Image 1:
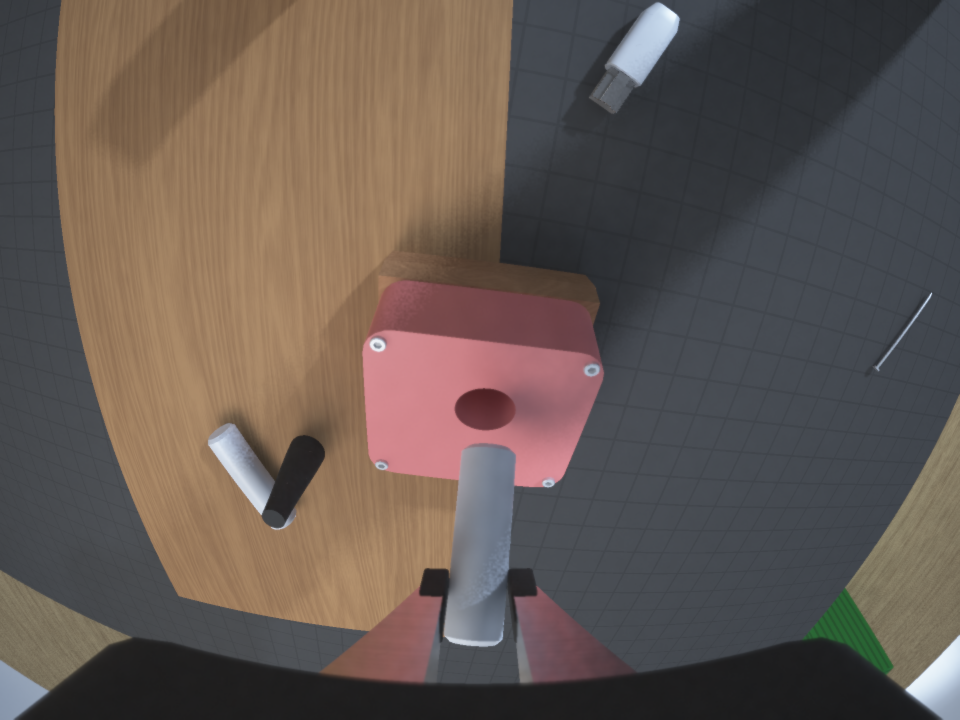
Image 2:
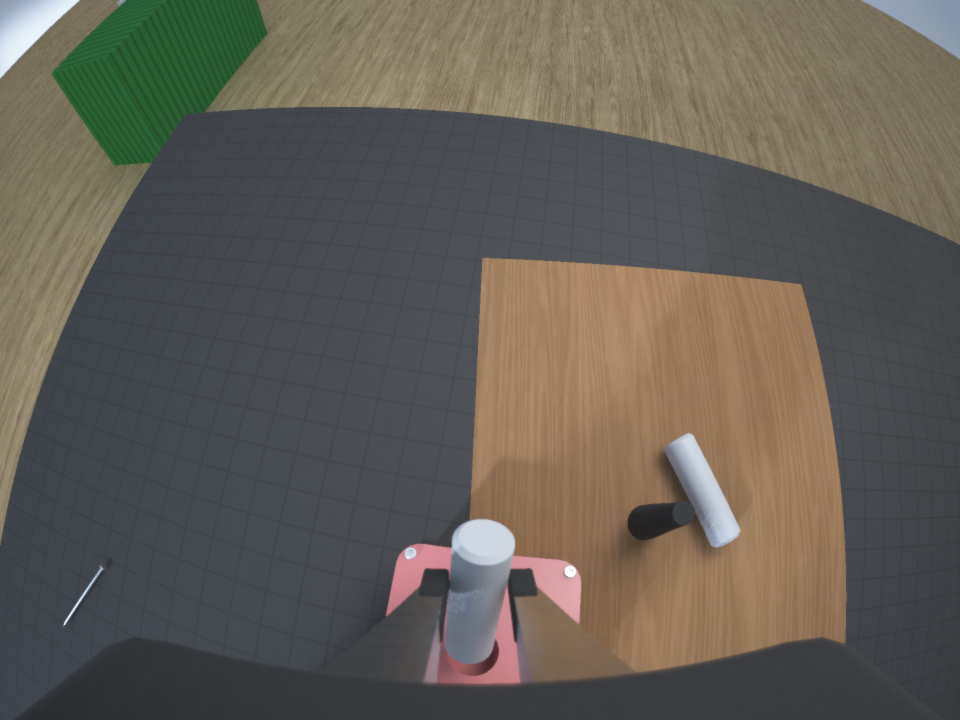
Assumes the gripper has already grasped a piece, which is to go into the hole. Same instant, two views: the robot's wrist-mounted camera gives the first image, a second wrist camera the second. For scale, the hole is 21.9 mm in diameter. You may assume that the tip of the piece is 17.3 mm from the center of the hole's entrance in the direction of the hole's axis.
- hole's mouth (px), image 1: [485, 410]
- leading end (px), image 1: [489, 449]
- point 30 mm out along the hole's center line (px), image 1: [482, 478]
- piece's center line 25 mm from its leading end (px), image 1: [483, 523]
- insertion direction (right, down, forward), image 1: [0.04, -0.64, 0.77]
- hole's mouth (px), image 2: [472, 650]
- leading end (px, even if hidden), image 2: [468, 645]
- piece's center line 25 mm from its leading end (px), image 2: [473, 611]
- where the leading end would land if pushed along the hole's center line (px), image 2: [467, 649]
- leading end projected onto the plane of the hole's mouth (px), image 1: [490, 411]

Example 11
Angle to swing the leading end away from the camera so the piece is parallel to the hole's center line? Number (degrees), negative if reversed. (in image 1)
24

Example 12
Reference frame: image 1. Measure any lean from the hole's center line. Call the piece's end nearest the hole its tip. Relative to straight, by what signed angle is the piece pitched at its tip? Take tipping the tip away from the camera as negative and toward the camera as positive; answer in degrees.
+24°

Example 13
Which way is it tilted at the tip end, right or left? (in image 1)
right

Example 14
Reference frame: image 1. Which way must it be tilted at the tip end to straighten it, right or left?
left

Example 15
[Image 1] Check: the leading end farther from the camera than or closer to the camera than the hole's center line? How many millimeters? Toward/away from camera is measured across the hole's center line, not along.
0.5 mm farther

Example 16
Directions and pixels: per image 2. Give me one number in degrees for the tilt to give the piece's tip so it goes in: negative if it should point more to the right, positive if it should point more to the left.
-3°

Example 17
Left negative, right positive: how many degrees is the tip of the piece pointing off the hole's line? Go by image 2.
-3°
